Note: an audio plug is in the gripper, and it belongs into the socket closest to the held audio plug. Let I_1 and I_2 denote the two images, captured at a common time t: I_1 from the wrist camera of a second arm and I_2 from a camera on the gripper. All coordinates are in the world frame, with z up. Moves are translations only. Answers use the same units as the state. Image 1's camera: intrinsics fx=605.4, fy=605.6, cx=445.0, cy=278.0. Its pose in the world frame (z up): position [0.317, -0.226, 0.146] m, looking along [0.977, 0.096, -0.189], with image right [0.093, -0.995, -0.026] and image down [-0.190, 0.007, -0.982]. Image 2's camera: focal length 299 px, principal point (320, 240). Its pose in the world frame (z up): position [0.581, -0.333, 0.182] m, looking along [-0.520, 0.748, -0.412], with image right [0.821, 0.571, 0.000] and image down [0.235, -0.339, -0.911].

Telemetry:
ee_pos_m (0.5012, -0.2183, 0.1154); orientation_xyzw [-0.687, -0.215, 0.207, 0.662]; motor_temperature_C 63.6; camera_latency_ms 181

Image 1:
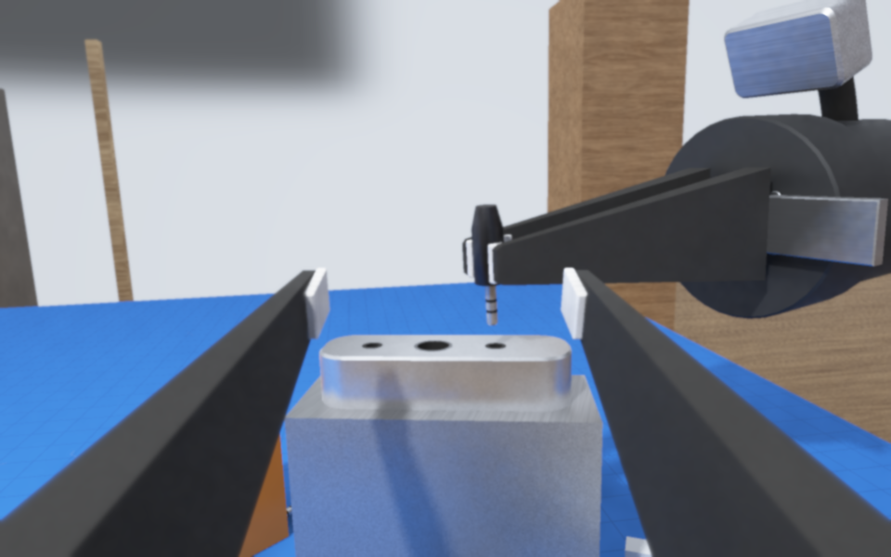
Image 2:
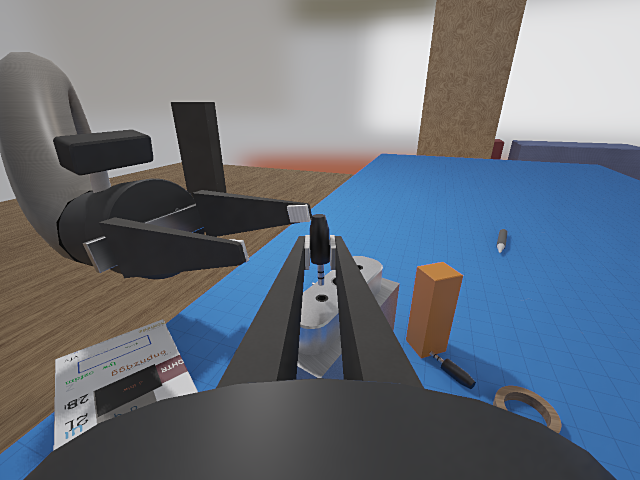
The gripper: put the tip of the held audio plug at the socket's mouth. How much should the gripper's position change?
(0.0010, -0.0009, -0.0075)

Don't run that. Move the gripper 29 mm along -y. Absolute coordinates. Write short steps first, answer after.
Now at (0.5012, -0.2183, 0.1154)
Move by (0.0000, -0.0290, 0.0000)
x: 0.5012 + 0.0000 = 0.5012
y: -0.2183 - 0.0290 = -0.2473
z: 0.1154 + 0.0000 = 0.1154
Final answer: (0.5012, -0.2473, 0.1154)

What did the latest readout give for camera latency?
181 ms
